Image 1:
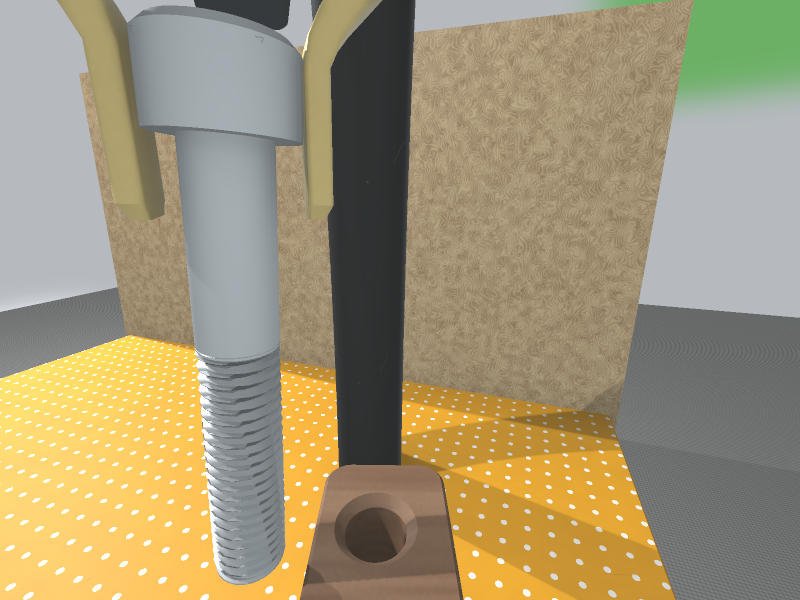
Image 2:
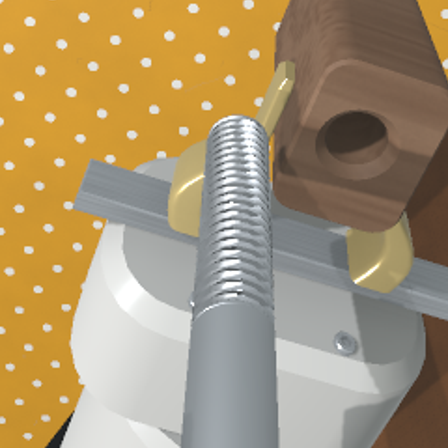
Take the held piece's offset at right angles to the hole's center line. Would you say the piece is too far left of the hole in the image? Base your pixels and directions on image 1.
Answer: Yes

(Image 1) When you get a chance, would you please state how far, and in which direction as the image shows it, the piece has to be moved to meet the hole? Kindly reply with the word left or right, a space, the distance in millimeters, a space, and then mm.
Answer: right 23 mm

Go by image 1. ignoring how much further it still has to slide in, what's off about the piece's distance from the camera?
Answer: it's too close

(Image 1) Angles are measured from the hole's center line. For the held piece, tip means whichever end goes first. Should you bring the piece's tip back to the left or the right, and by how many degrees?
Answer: The right, 2°
